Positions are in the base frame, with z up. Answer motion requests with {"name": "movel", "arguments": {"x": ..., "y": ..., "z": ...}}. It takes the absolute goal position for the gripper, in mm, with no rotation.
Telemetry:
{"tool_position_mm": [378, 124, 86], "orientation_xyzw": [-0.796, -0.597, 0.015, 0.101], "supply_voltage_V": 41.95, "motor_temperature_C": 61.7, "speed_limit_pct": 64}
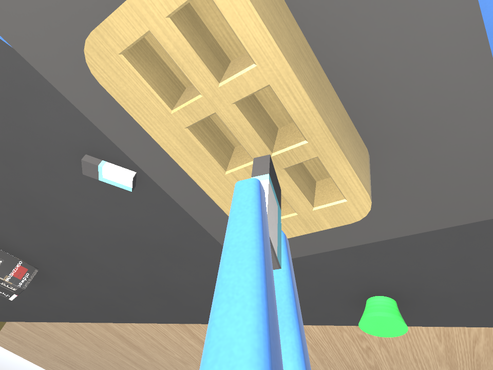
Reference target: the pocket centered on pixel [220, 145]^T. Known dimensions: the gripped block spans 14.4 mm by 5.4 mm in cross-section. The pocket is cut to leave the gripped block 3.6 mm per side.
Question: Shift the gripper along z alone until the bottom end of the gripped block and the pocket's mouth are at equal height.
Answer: {"name": "movel", "arguments": {"x": 378, "y": 124, "z": 80}}
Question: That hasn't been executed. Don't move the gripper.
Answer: {"name": "movel", "arguments": {"x": 378, "y": 124, "z": 86}}
